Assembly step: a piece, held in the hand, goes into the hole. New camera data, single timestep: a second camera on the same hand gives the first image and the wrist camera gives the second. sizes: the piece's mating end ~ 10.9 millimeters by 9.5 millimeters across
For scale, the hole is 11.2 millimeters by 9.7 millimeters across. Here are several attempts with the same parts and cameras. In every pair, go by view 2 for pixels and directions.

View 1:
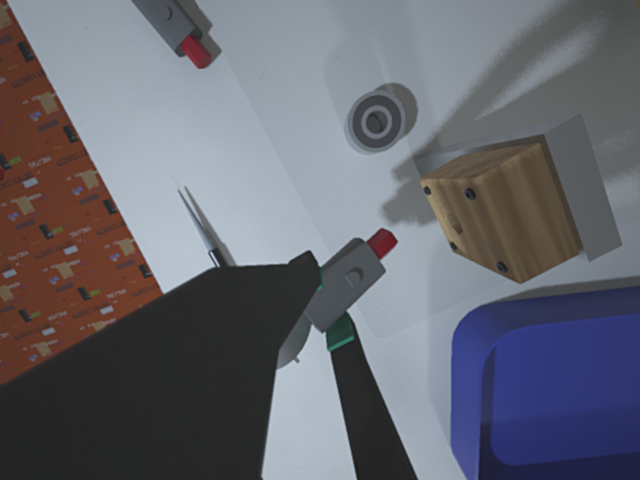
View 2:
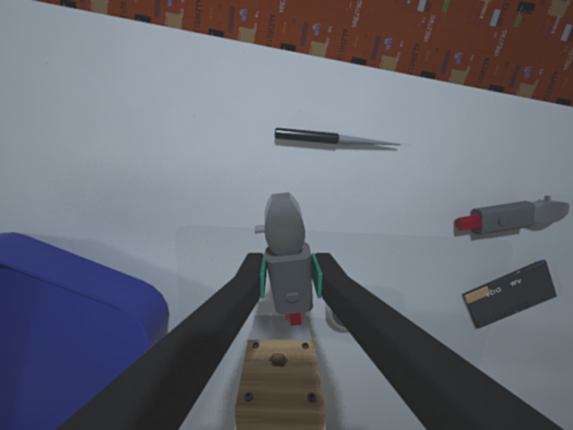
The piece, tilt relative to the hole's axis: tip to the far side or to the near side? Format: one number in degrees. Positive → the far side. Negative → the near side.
+22
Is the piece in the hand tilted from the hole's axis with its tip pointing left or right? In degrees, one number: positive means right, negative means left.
+5
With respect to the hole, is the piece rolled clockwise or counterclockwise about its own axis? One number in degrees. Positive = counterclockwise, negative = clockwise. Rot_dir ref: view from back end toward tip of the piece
+2

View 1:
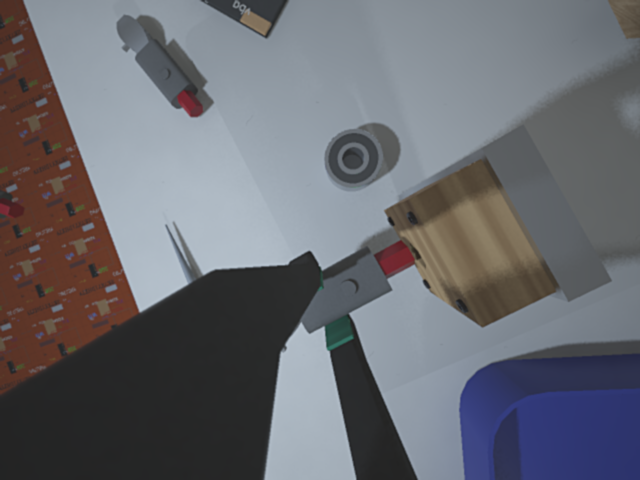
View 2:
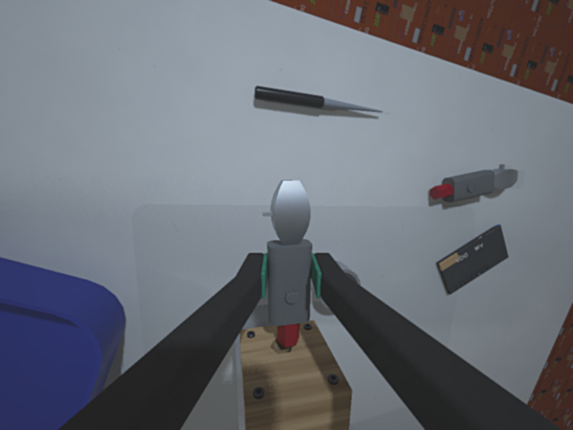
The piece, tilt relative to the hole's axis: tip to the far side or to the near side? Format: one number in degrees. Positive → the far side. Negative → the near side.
0
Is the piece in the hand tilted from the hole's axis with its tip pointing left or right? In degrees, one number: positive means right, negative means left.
0
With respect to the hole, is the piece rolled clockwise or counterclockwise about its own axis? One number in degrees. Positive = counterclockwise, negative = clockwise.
-1

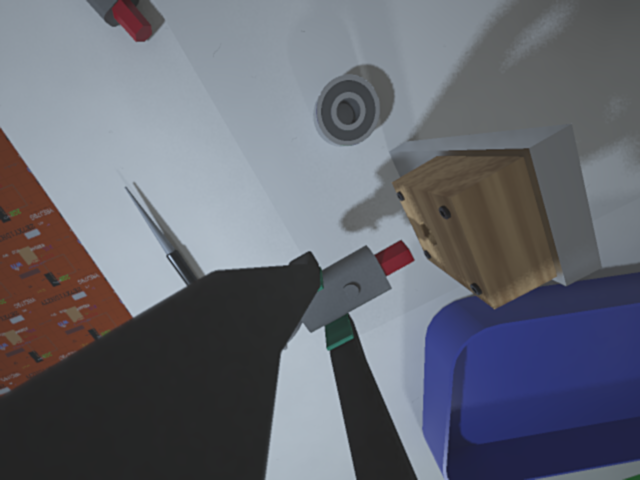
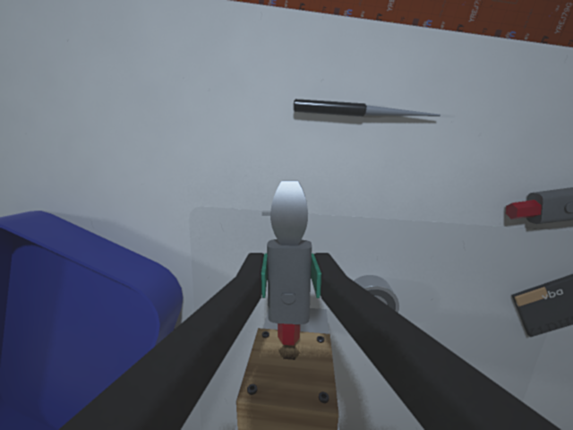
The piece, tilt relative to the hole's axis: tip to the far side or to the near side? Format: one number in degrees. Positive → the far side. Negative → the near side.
0
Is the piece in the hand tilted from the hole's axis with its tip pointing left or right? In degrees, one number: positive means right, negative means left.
0
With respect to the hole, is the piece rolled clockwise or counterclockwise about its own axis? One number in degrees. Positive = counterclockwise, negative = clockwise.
+2

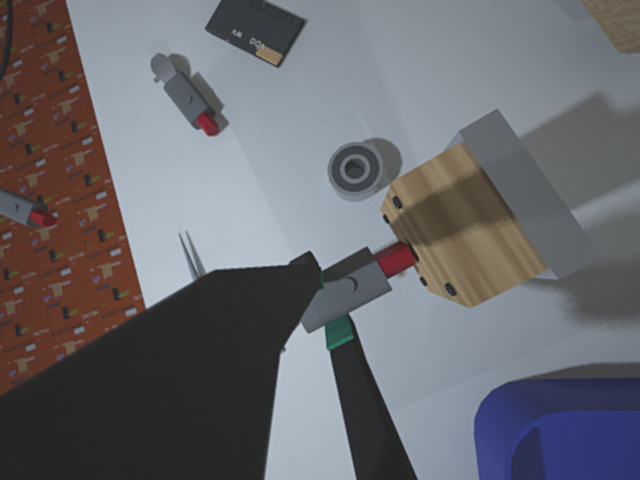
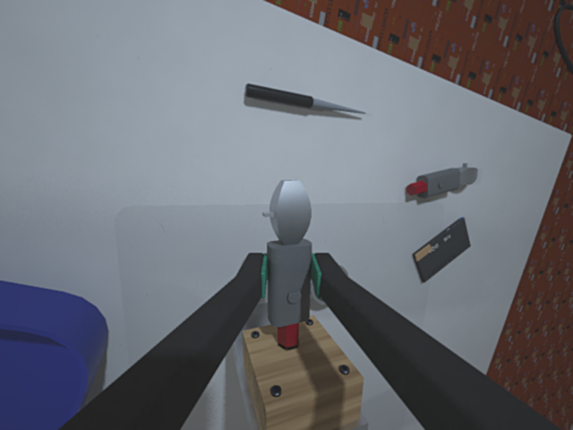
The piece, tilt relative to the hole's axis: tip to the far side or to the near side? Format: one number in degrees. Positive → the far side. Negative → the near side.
0
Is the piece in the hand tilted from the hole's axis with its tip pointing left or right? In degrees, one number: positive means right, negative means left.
0
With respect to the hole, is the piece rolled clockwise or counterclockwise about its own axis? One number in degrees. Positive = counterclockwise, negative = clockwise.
0

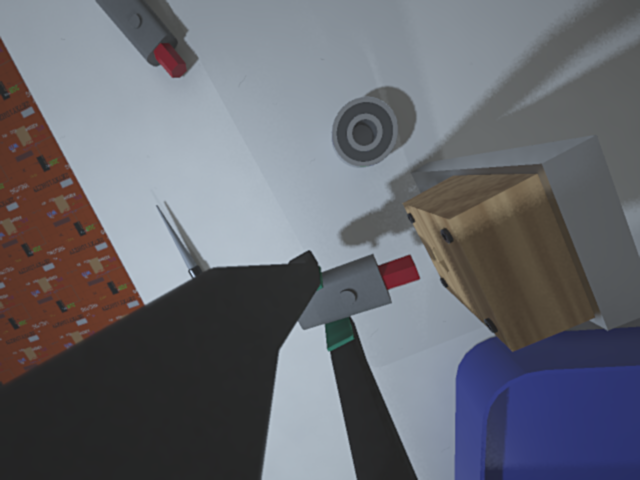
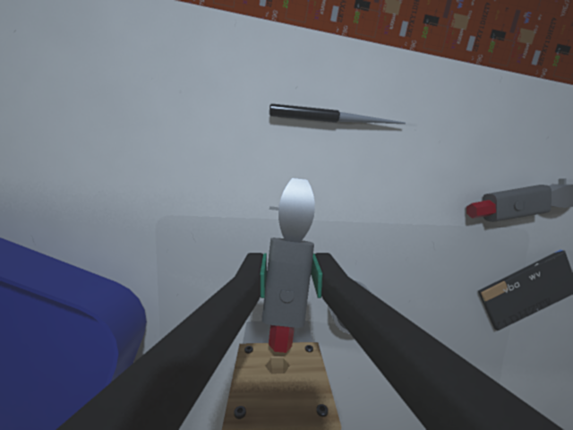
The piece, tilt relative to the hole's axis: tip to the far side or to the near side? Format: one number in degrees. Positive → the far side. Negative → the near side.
-6
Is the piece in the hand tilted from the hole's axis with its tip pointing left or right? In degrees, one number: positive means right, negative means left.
-6
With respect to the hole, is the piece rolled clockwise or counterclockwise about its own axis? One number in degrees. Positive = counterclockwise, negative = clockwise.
-1
